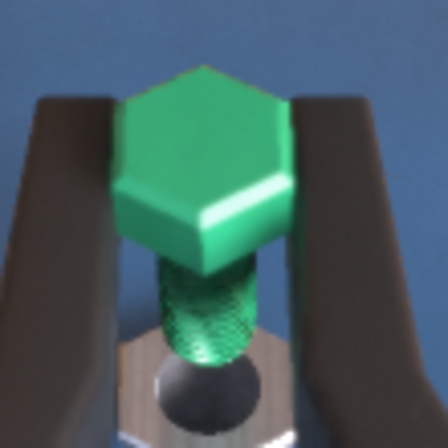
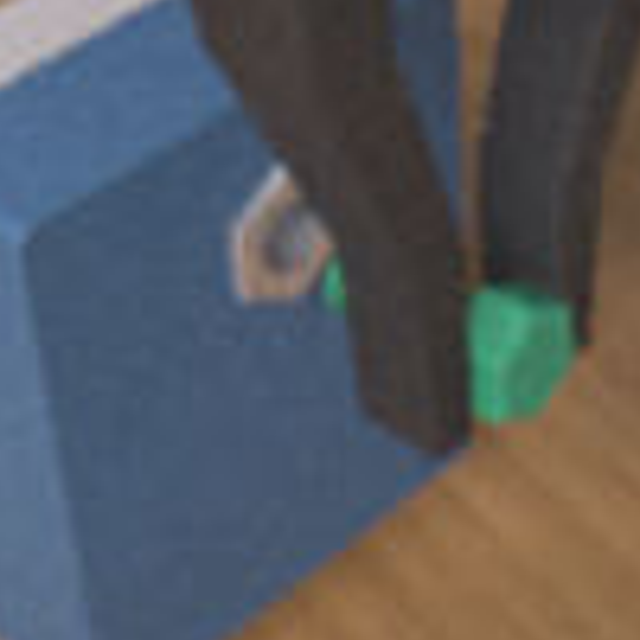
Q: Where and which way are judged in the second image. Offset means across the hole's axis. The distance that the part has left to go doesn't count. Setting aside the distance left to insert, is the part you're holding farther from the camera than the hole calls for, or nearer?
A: Farther
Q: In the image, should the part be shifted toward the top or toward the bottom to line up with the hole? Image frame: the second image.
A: Toward the top
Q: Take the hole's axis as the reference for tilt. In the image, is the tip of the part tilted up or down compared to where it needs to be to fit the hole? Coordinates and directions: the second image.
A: down
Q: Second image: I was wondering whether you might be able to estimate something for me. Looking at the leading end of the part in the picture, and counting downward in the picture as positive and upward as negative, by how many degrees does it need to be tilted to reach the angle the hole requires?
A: -3°
